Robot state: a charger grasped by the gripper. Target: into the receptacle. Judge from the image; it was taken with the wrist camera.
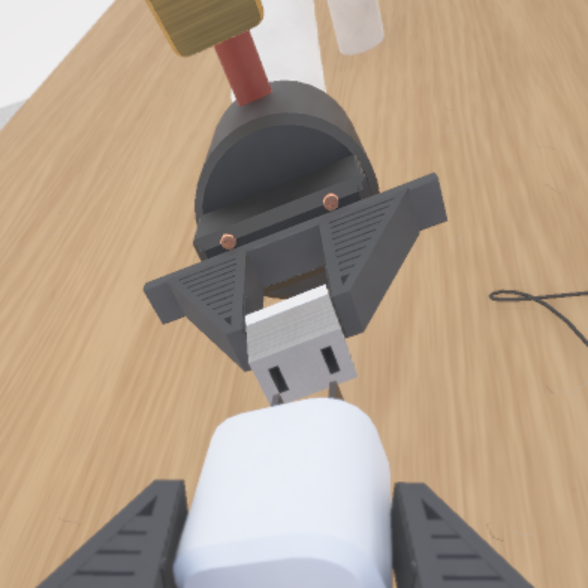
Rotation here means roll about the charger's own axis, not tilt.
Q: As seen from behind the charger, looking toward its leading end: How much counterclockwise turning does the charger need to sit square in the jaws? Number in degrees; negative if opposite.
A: -21.2
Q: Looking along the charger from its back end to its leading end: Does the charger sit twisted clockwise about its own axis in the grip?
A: No
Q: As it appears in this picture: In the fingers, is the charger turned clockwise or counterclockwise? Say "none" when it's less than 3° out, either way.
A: Counterclockwise
